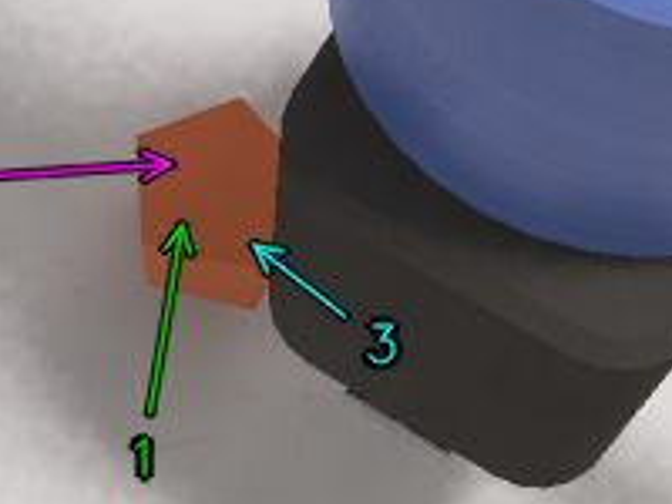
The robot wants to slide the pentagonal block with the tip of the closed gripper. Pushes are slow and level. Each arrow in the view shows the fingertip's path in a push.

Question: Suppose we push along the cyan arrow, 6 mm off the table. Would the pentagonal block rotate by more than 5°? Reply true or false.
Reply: false
